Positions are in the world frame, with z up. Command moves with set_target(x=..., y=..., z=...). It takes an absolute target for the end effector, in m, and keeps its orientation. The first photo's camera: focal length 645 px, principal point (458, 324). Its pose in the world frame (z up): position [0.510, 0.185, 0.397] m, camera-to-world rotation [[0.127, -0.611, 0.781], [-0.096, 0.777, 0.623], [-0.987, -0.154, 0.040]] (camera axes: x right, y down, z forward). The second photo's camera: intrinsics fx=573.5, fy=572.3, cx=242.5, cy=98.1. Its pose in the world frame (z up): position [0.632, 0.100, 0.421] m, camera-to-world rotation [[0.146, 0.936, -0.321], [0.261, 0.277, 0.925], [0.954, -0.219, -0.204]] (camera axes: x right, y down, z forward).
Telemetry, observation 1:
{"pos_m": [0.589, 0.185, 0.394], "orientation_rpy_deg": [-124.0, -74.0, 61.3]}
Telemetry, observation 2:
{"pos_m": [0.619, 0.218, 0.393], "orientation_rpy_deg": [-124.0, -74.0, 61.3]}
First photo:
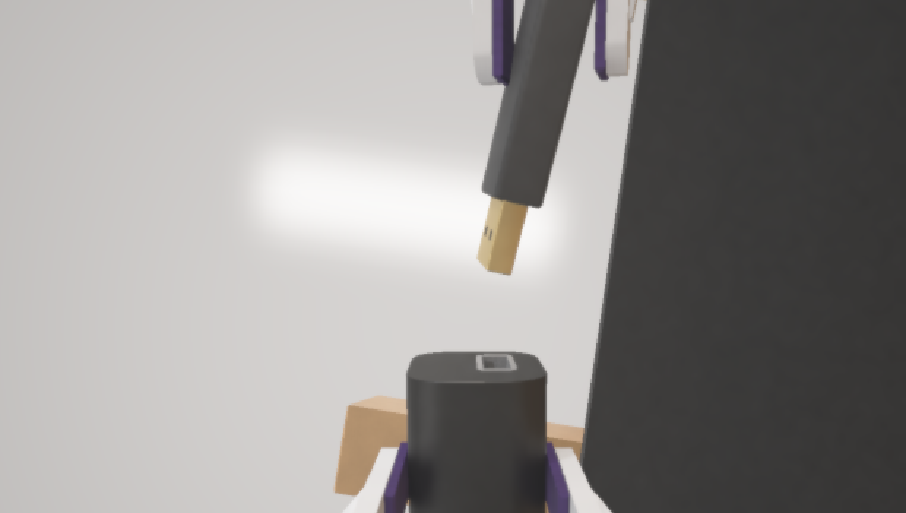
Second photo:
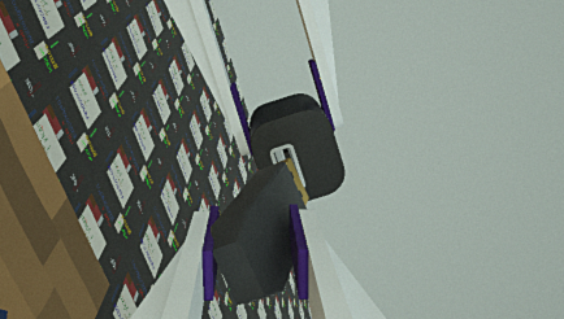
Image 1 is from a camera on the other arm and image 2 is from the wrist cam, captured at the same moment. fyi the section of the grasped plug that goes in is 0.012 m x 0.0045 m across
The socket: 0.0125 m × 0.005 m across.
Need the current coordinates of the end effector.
[0.619, 0.218, 0.393]
